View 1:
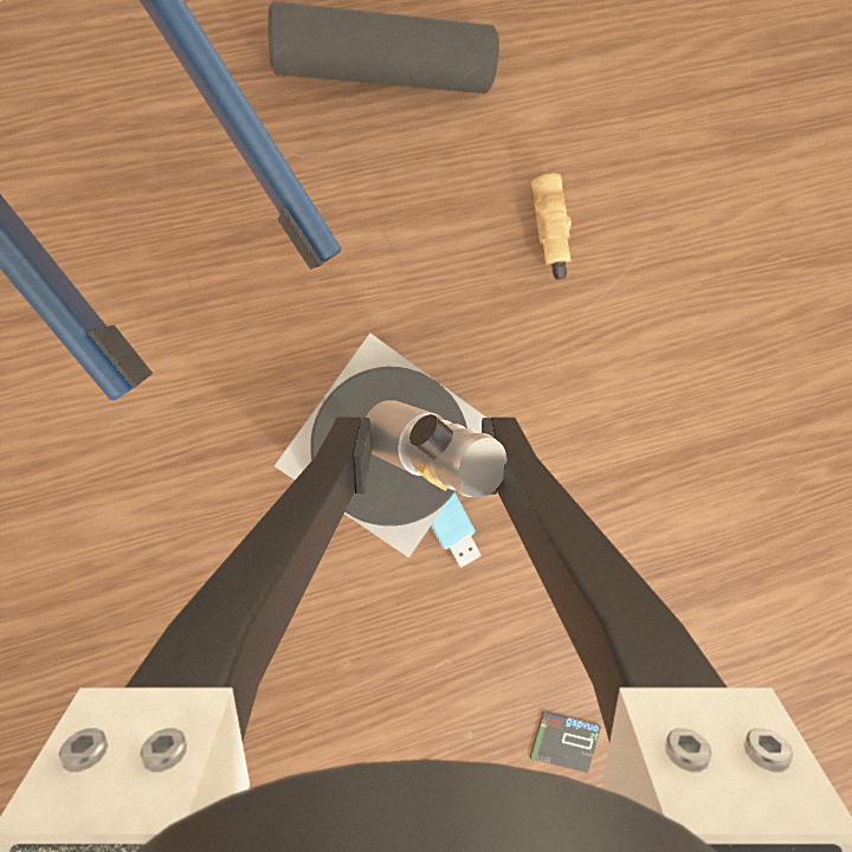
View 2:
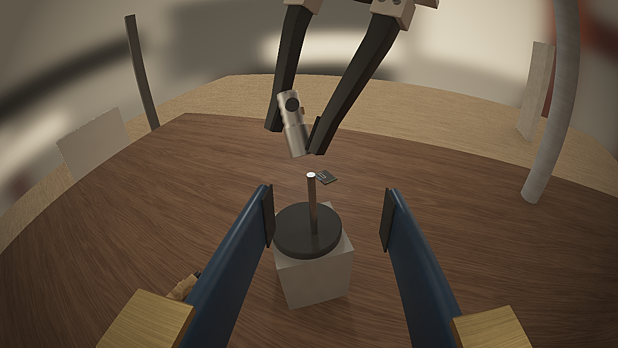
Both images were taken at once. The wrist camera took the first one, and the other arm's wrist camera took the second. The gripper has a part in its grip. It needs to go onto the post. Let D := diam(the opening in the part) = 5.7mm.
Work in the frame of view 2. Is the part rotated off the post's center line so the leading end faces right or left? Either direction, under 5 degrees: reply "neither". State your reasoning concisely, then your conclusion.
Leading end at [302, 155]
30 mm back along its center line: [289, 104]
If it were straight, that would be at [298, 105]
The difference has a component of 9.3 px left
At about 1.84 px/mm, that's 9.3 / 1.84 = 5.1 mm
Its back end leans asin(5.1 / 30) = 10° that way, so its leading end points right
So: Right
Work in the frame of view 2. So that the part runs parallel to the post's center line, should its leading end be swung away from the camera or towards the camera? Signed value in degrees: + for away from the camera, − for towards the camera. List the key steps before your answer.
If it were straight, the part would be seen about 60° from end-on
It's seen about 86° from end-on
Its back end leans 86 - 60 = 26° away from the camera, so its leading end points towards the camera
So: 26
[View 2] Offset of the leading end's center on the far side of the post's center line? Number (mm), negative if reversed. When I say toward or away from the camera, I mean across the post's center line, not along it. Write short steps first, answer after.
Leading end at [302, 155], post at [310, 174]
Gap along the axis ≈ 14.8 mm
Pushed straight on, it lands at [303, 176]
Its miss has a component of 1.2 px towards the camera
Scale that way ≈ 0.95 px/mm
Offset = 1.2 / 0.95 = 1.3 mm
So: -1.3
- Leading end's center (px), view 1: [387, 428]
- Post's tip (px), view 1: [373, 443]
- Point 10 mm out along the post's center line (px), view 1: [376, 444]
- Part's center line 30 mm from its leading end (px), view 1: [461, 458]
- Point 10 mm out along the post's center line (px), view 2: [310, 160]
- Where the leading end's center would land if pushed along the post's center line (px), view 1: [382, 429]
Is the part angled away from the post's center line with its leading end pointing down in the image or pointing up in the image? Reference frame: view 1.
Up
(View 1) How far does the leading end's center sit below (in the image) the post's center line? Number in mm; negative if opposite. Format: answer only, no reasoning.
-3.9
